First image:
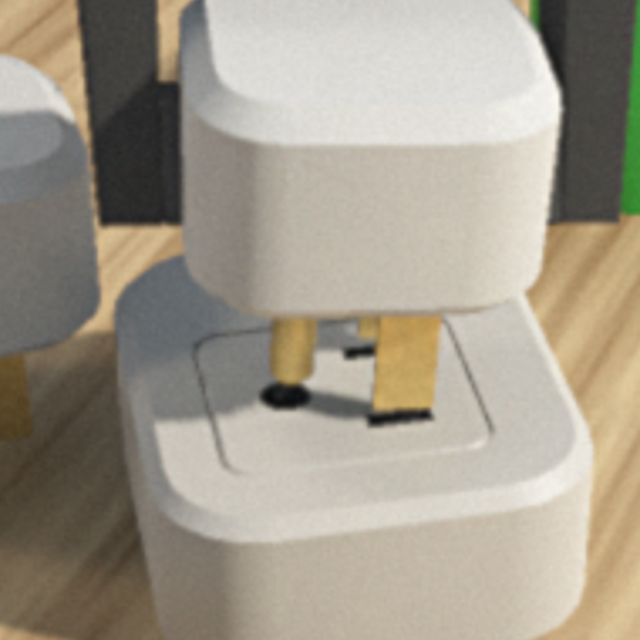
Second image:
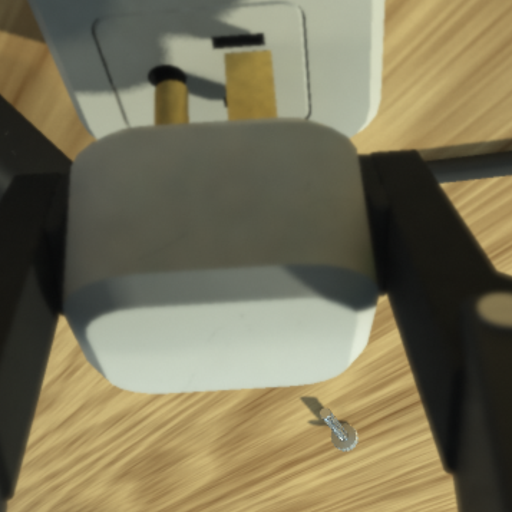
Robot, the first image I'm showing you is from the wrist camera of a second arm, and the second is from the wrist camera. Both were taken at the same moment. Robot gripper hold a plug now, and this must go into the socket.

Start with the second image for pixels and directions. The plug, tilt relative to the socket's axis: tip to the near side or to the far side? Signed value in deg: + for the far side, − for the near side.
-1

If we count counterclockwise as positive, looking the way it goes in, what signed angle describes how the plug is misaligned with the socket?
-5°

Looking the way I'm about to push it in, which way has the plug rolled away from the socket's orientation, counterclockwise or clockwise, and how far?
Clockwise, 5°.

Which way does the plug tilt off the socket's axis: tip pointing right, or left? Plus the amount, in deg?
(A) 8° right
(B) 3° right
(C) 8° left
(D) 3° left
D
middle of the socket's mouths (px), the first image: (340, 389)
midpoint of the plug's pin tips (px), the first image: (346, 372)
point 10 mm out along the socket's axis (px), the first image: (338, 311)
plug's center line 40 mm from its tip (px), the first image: (368, 34)
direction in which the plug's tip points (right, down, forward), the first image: [-0.09, 0.79, 0.61]
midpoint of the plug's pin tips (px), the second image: (212, 86)
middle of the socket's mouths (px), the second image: (207, 74)
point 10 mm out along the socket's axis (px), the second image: (205, 130)
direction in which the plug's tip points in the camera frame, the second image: [-0.05, -0.86, 0.51]
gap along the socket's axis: 2.2 mm
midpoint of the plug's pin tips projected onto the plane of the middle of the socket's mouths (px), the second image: (212, 74)
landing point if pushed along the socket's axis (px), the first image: (347, 388)
